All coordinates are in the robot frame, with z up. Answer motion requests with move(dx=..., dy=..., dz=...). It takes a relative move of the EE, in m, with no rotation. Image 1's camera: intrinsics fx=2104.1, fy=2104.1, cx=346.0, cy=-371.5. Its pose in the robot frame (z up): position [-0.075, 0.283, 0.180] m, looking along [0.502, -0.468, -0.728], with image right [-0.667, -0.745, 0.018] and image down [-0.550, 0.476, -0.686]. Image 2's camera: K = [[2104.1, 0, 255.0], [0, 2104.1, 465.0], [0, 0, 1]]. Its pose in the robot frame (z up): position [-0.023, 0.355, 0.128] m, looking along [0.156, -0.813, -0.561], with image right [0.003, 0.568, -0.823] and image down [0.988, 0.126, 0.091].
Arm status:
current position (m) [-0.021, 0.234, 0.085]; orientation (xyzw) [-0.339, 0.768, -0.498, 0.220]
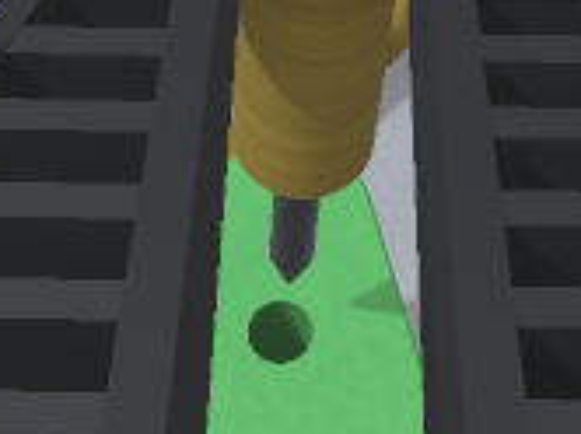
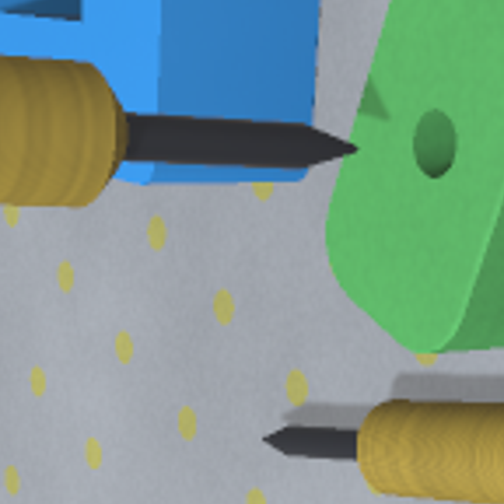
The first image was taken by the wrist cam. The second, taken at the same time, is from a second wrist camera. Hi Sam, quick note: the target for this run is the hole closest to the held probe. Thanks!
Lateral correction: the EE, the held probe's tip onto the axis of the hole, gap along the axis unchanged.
move(dx=0.000, dy=0.001, dz=0.000)

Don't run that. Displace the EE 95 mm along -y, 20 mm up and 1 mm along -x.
move(dx=-0.001, dy=-0.095, dz=0.020)
